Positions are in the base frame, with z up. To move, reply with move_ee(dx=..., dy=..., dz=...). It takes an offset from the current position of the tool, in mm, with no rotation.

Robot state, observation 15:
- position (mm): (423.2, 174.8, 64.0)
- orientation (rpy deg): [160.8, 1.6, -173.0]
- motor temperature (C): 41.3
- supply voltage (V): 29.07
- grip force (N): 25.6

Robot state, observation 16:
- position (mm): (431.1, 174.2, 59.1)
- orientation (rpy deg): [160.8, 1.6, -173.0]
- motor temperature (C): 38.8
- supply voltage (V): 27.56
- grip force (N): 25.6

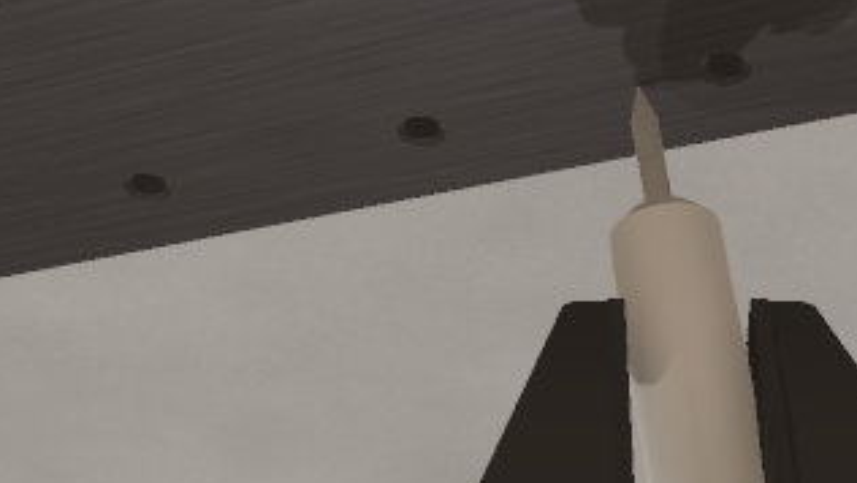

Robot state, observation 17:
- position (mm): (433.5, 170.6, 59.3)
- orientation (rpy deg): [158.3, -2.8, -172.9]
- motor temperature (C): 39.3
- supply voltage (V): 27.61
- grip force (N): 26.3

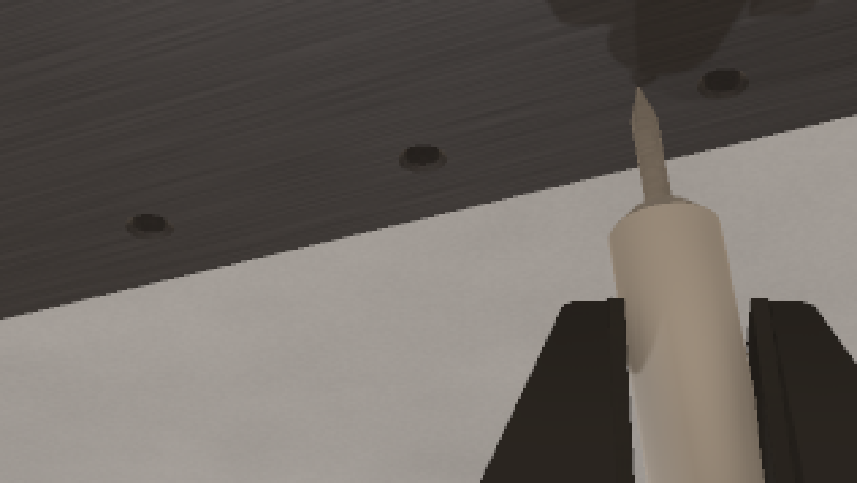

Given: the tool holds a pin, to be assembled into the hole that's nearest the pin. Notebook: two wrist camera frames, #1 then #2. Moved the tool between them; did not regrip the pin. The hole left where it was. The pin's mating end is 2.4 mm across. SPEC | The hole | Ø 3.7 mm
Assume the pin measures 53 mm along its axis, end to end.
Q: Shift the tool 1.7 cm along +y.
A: move_ee(dx=0.0, dy=17.0, dz=0.0)
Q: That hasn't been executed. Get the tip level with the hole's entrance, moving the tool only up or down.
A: move_ee(dx=0.0, dy=0.0, dz=-0.2)
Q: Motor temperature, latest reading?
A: 39.3 C
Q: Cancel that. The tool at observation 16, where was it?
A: (431.1, 174.2, 59.1)
